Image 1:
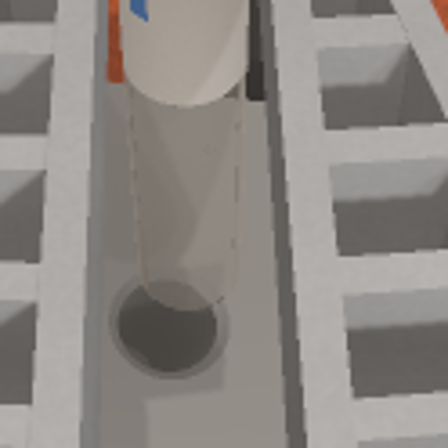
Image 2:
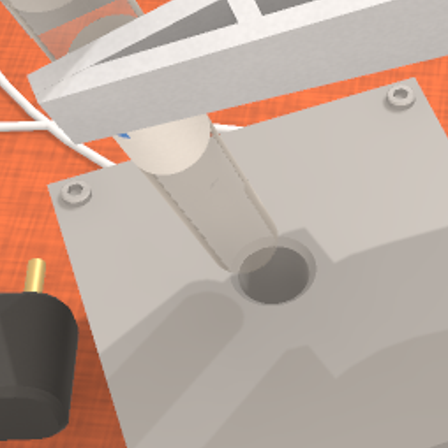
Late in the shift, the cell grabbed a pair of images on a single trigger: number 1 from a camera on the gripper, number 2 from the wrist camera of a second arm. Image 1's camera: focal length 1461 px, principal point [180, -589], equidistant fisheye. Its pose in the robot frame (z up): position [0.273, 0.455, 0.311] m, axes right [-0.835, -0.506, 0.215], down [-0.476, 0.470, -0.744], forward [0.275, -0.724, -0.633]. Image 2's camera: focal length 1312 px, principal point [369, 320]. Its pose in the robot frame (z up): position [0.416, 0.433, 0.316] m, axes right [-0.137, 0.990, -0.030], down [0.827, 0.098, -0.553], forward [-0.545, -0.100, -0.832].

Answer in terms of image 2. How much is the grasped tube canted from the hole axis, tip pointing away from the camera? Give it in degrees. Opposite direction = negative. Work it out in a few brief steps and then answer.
Tip at [244, 241]
50 mm back along its center line: [171, 139]
If it were straight, that would be at [211, 61]
The difference has a component of 59.3 px towards the camera
At about 4.41 px/mm, that's 59.3 / 4.41 = 13.4 mm
Its back end leans asin(13.4 / 50) = 16° that way, so its tip points away from the camera
=> 16
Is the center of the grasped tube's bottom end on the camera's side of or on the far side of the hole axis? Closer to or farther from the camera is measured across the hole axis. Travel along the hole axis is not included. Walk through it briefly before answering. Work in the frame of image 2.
Image 2: tip at [244, 241], hole at [273, 270]
Image 1: tip at [189, 271], hole at [169, 323]
Let g be the gap along the axis, d the offset away from image 2's camera, and s the offset to the right in image 2
s ≈ -4.8 mm
In image 2 it looks 6.6 mm out along the axis: 0.59 g + 0.81 d + 0.01 s = 6.6
In image 1 it looks -3.1 mm across the axis (right is positive): 0.89 d + 0.46 s = -3.1
Solving: g = 12.6 mm, d = -1.0 mm
=> Camera's side
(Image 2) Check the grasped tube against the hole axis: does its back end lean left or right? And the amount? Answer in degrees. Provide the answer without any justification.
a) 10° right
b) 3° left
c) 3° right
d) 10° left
d
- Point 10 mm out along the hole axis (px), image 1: [184, 307]
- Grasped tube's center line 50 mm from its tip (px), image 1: [185, 67]
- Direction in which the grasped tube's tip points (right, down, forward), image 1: [0.01, 0.89, 0.46]
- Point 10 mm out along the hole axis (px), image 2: [268, 241]
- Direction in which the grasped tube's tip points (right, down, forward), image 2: [0.15, 0.28, 0.95]
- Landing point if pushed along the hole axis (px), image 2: [251, 277]
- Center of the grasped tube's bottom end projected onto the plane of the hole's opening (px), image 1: [170, 292]
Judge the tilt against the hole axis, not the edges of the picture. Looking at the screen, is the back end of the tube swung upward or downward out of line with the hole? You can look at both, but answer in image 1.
upward
